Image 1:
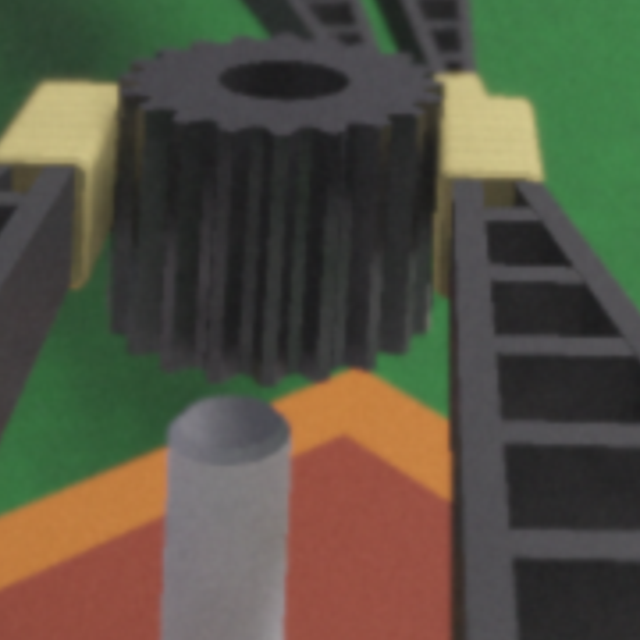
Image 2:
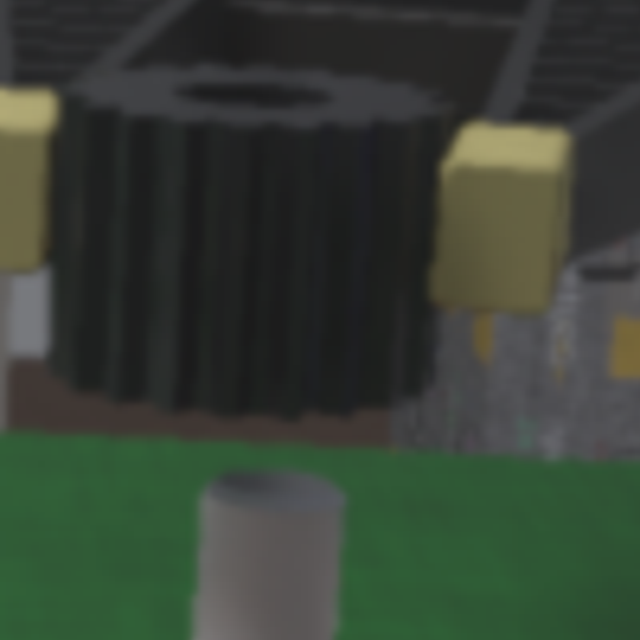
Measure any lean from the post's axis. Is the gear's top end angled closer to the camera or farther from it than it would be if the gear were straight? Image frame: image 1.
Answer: It's angled farther from the camera.

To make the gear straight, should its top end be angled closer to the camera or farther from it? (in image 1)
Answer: It should be angled closer to the camera.

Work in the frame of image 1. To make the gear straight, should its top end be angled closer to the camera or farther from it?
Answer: It should be angled closer to the camera.

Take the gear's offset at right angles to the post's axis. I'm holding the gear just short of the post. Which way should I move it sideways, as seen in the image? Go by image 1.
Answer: Left.

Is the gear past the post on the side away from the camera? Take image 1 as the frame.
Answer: Yes

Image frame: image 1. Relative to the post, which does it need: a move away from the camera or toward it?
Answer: toward
